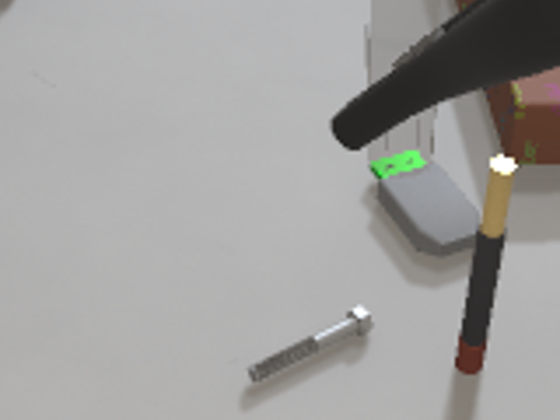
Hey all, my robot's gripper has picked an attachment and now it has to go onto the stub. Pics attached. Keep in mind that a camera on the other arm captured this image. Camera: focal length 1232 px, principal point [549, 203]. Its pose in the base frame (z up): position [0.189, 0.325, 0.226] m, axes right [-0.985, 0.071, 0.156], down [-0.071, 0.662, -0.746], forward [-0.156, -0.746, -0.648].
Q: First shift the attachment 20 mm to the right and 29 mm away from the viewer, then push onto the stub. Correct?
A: Not yet. Tilt the attachment's back end 3 deg to the right, pivoting on its bottom. Then make that move, and push it straight on.

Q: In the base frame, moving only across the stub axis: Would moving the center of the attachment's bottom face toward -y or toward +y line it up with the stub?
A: -y

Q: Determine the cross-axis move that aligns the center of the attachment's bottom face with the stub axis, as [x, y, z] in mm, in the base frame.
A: [-22.4, -26.4, 0.0]

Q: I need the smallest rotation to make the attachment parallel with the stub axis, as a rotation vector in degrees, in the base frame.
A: [-2, -3, 0]

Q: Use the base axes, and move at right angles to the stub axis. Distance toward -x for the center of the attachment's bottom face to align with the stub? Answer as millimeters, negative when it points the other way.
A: 22

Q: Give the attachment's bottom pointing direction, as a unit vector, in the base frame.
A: [-0.05, 0.04, -1.00]
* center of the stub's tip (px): [503, 164]
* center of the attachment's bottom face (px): [400, 159]
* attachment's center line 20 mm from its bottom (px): [403, 64]
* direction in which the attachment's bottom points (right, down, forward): [-0.10, 0.77, 0.63]
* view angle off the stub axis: 51 deg
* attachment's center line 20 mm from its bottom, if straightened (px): [410, 67]
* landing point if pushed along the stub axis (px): [392, 244]
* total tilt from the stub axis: 4 deg
